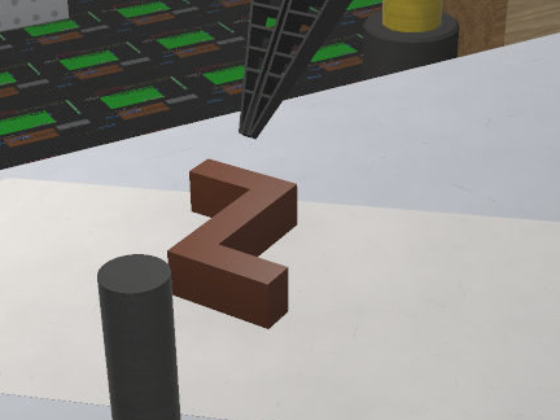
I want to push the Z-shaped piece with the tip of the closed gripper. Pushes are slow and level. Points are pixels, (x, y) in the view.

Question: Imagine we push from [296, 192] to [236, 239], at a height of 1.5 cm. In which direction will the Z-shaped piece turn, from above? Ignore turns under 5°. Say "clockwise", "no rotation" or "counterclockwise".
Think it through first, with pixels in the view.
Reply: In the view, it goes mostly left.
The center of mass is at [235, 237].
The push's line passes through the center of mass.
Pushing left, through the center of mass, slides it with almost no turn.
Answer: no rotation
